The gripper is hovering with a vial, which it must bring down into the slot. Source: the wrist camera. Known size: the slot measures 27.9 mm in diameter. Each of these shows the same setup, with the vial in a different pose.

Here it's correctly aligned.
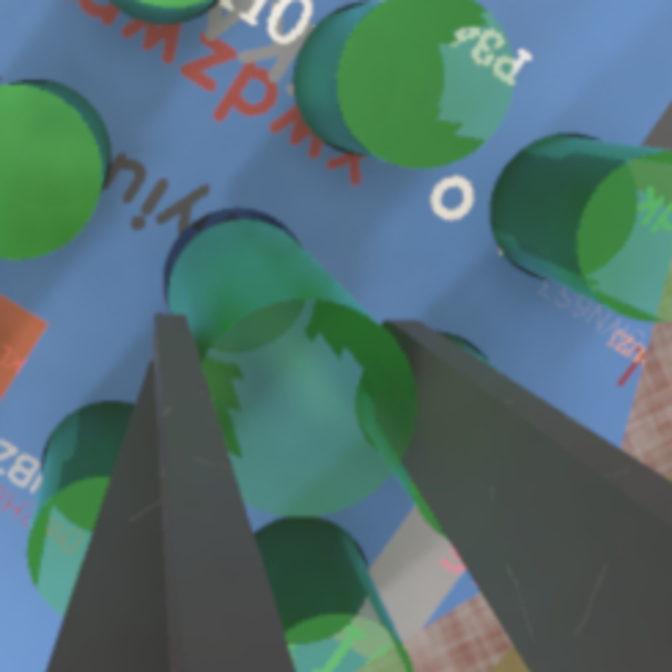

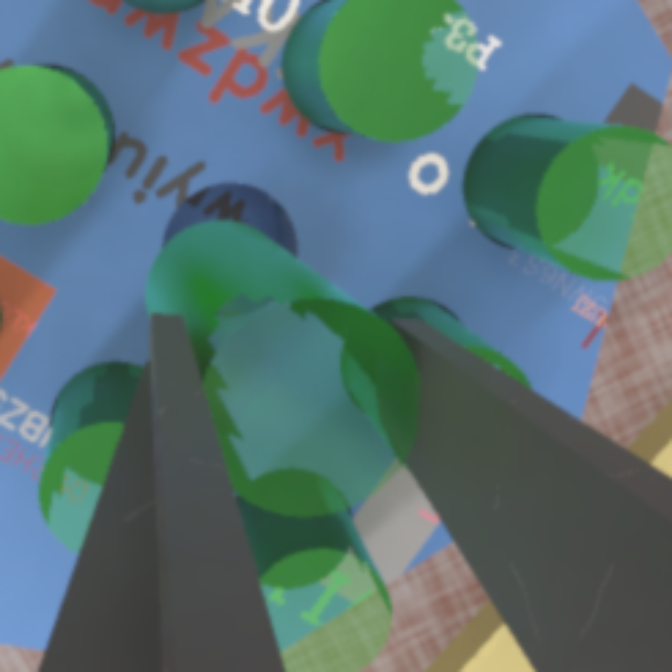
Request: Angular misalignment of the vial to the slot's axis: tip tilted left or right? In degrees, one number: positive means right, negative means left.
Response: -4
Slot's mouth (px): (229, 250)
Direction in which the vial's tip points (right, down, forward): [-0.07, -0.19, 0.98]
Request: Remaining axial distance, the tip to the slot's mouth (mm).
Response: Hard to tell when looking along the axis: roughly 22 to 46 mm. A side view would help.

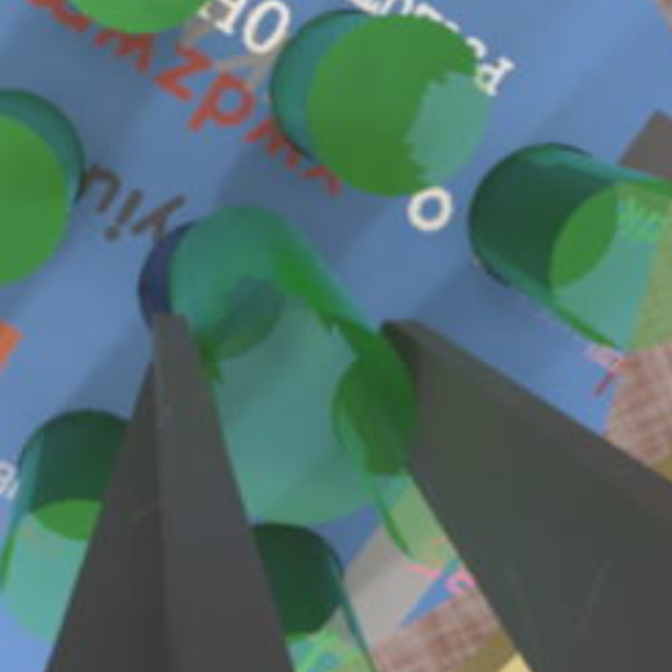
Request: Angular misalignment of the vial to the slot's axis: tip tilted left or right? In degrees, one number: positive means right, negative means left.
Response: 0
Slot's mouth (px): (211, 291)
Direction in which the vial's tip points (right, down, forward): [0.00, -0.25, 0.97]
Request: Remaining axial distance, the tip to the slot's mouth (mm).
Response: Hard to tell when looking along the axis: roughly 1 to 23 mm. A side view would help.

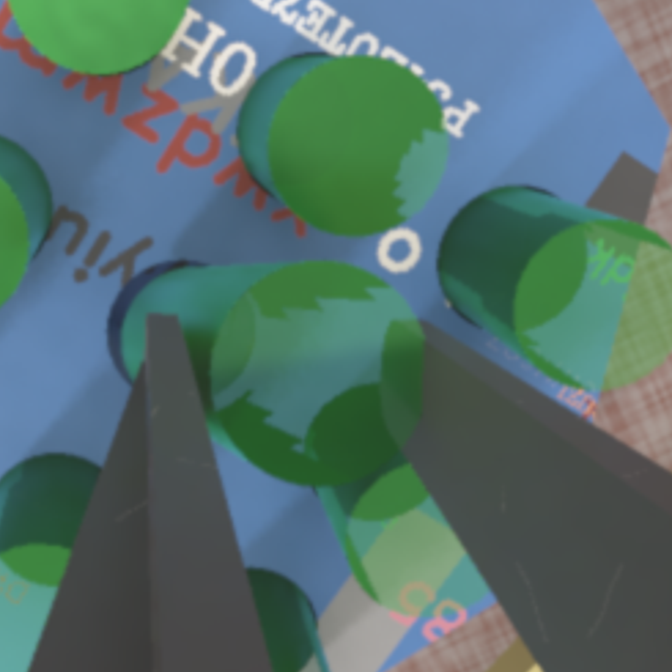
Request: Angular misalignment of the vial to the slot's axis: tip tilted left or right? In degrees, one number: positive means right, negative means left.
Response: -9
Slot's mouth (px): (180, 333)
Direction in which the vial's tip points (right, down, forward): [-0.15, -0.01, 0.99]
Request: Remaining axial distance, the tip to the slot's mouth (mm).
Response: Hard to tell when looking along the axis: roughly 0 to 22 mm. A side view would help.

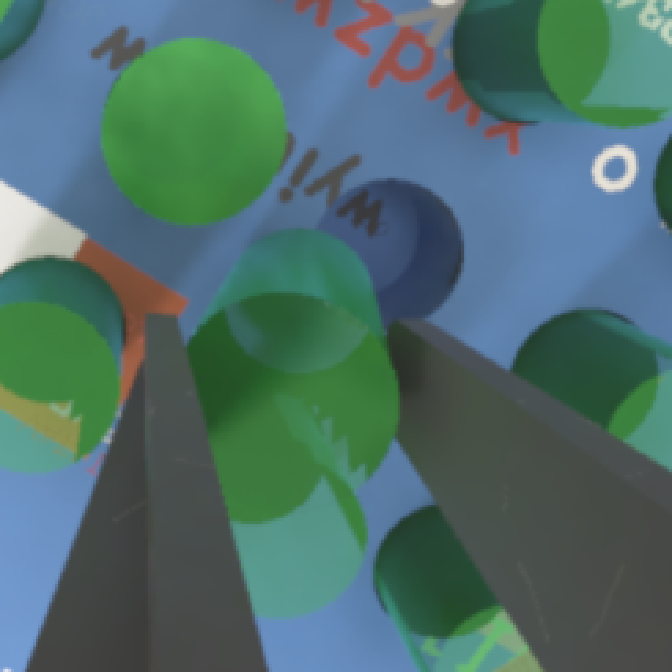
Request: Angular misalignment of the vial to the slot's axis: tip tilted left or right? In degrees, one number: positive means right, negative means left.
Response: 10
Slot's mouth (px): (386, 255)
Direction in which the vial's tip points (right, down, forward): [0.17, -0.16, 0.97]
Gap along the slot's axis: 4 mm

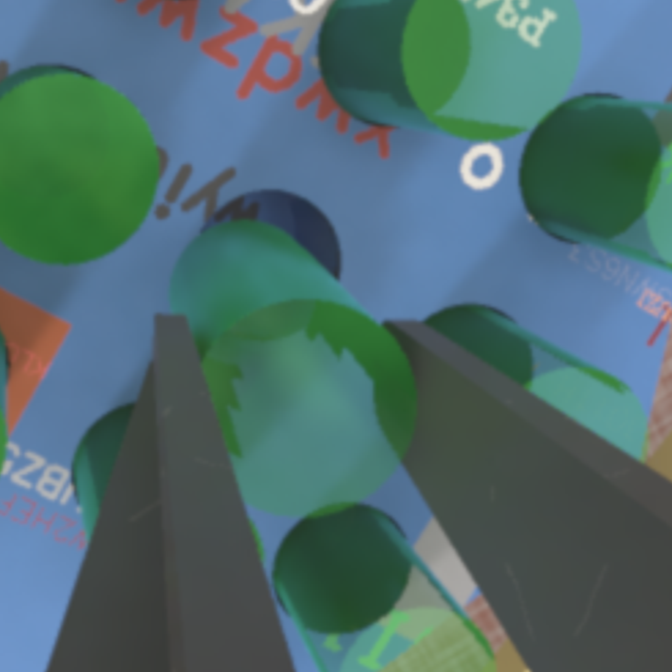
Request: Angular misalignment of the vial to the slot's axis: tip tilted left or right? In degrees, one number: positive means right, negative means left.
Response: 7
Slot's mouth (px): (266, 266)
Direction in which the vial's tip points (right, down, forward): [0.00, -0.19, 0.98]
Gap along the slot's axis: 2 mm
